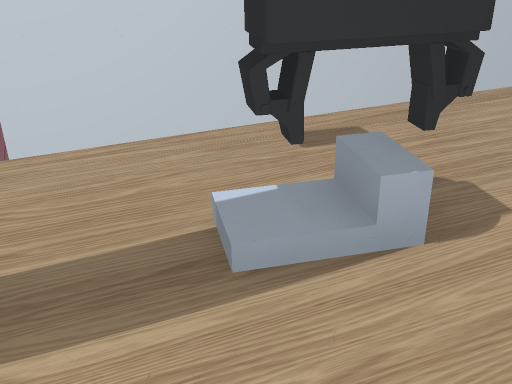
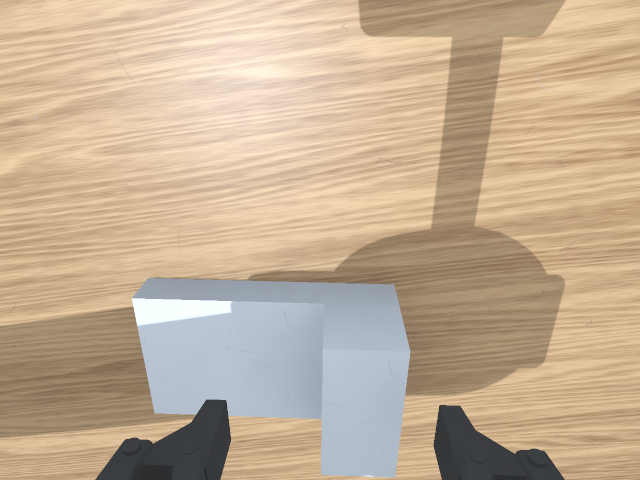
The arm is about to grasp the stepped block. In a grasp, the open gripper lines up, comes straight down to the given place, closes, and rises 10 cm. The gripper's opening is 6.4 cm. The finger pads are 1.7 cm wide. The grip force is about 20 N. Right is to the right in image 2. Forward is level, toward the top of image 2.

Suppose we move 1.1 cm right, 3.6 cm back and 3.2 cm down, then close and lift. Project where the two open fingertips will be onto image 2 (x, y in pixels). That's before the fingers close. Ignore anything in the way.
(280, 423) and (437, 427)

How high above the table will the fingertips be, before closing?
1.8 cm

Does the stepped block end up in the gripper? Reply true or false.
true

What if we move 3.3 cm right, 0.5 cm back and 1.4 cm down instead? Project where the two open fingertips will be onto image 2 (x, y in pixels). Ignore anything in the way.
(335, 401) and (525, 406)

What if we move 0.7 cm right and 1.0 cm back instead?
(253, 444) and (455, 450)

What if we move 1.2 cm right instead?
(266, 421) and (475, 427)
